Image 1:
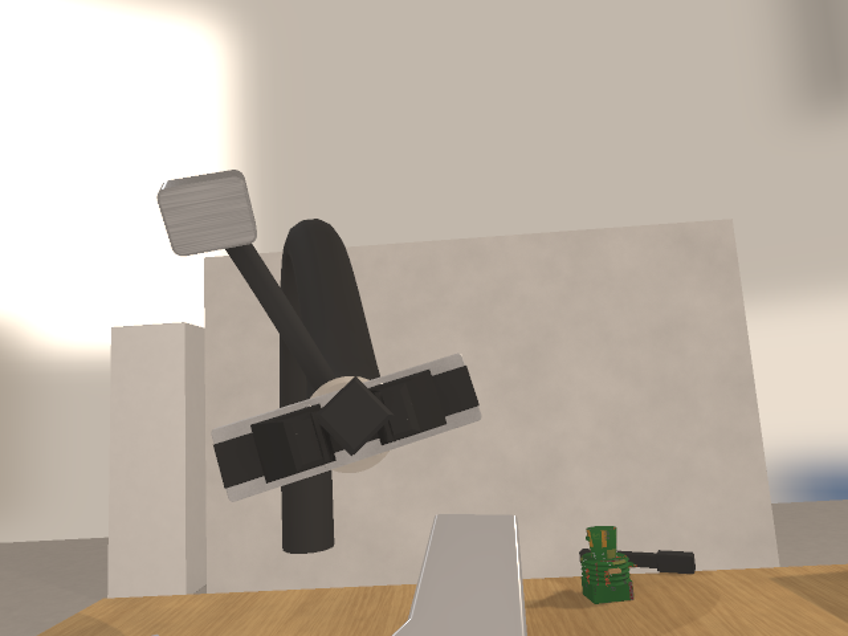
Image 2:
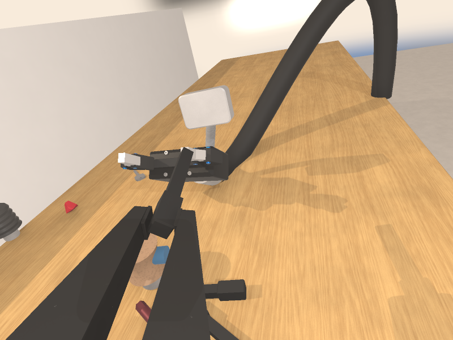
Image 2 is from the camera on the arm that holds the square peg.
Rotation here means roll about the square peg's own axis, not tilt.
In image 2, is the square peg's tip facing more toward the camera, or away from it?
Away
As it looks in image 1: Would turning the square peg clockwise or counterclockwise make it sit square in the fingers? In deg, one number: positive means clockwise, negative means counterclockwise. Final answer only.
27
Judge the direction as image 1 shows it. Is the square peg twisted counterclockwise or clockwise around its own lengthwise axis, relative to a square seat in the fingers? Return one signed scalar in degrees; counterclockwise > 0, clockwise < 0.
27
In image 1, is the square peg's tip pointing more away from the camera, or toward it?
Toward
